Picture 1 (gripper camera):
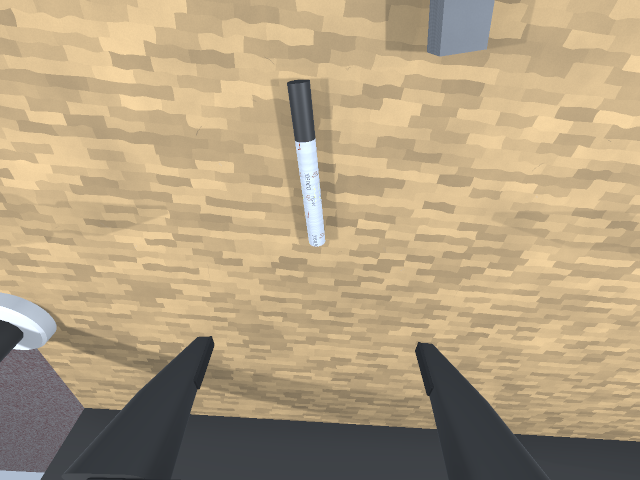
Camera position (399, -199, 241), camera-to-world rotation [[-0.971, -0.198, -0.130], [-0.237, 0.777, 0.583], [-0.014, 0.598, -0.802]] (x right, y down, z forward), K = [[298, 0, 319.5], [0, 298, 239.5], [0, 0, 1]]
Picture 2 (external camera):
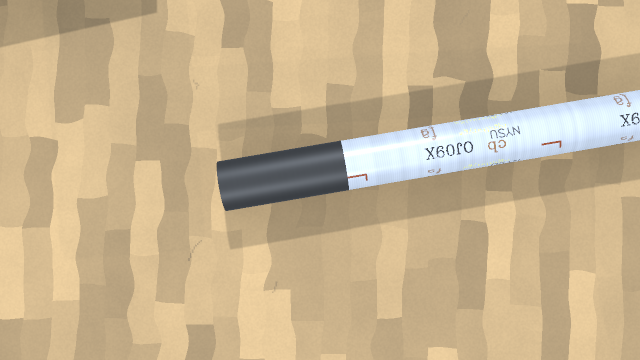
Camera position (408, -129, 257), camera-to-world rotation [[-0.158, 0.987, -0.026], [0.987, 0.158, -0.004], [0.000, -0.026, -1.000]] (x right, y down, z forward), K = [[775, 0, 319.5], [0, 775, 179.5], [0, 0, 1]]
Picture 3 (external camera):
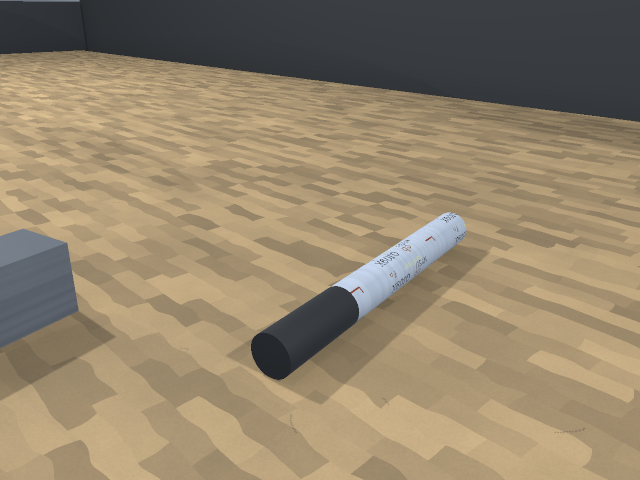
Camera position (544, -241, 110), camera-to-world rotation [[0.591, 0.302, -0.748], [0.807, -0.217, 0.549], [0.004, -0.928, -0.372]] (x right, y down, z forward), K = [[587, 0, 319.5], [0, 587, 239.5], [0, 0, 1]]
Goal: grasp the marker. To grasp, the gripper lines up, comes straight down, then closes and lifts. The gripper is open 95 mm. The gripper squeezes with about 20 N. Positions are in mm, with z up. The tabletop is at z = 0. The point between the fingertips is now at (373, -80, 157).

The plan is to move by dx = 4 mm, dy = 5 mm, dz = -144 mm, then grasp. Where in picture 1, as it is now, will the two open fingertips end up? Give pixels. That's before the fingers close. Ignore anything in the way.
(259, 198) and (368, 202)

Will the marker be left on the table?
Yes.

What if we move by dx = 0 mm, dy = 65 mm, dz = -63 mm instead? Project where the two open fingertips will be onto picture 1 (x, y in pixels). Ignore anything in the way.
(235, 318) and (359, 322)

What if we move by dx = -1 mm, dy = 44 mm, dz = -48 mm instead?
(233, 317) and (372, 321)

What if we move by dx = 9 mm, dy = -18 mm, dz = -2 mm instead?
(195, 309) and (414, 316)

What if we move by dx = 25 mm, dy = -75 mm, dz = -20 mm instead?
(165, 163) and (426, 171)

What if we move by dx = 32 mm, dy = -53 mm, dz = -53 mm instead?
(183, 174) and (375, 180)

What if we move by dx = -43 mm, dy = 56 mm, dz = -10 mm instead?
(286, 389) and (438, 393)

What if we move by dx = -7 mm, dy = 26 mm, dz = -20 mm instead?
(235, 339) and (400, 344)

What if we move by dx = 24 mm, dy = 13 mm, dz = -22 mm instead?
(180, 311) and (354, 316)
